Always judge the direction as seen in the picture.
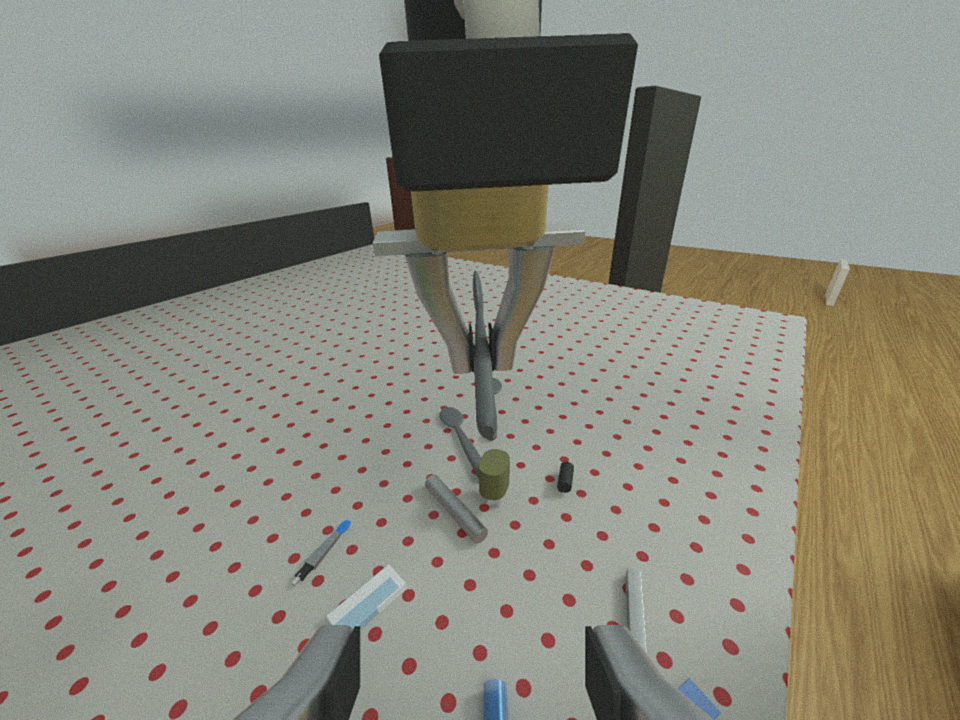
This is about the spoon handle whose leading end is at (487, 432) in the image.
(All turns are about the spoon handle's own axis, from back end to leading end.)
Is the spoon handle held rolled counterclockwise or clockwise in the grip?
Counterclockwise

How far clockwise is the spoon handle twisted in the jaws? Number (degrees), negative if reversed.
-5
